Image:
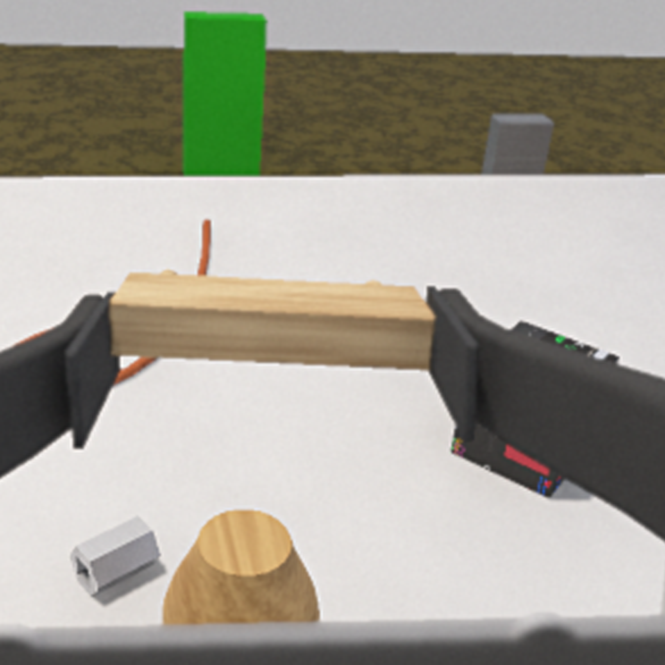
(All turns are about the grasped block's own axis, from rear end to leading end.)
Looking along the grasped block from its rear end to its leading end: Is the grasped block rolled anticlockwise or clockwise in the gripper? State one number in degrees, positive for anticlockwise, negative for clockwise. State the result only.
-4
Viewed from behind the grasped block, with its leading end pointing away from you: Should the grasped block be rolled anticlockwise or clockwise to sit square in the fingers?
anticlockwise
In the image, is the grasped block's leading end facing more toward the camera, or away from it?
away
